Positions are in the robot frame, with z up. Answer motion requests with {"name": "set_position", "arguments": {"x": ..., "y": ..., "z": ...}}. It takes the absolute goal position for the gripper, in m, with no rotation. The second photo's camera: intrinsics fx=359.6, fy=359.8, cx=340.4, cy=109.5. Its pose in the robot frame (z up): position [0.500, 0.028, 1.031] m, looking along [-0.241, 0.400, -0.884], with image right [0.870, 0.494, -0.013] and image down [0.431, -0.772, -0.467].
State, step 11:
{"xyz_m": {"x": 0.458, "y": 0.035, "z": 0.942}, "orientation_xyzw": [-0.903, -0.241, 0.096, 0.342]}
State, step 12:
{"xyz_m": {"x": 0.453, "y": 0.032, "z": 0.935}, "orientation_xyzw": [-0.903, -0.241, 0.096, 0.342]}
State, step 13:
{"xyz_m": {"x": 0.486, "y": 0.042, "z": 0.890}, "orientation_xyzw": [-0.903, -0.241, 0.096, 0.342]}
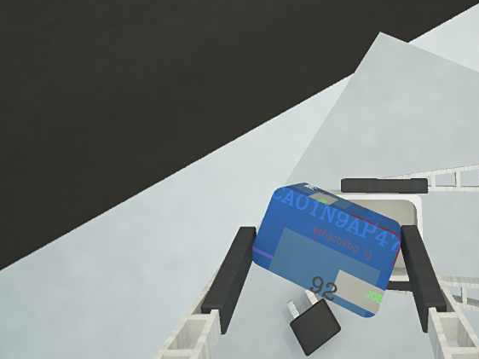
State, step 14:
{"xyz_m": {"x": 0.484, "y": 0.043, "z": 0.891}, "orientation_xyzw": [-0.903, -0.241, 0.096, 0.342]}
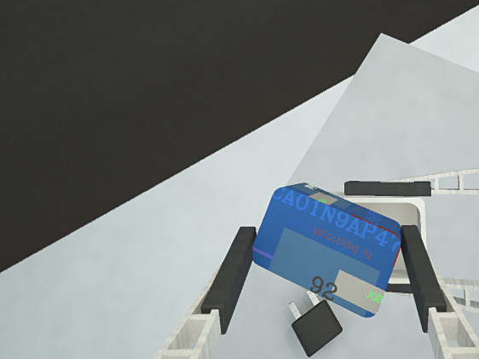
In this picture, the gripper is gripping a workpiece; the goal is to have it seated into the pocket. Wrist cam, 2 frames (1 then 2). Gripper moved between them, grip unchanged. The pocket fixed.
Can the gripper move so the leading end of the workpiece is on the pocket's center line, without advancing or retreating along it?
{"name": "set_position", "arguments": {"x": 0.494, "y": 0.045, "z": 0.891}}

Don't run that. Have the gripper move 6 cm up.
{"name": "set_position", "arguments": {"x": 0.484, "y": 0.043, "z": 0.951}}

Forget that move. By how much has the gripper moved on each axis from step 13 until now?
{"x": -0.002, "y": 0.001, "z": 0.001}
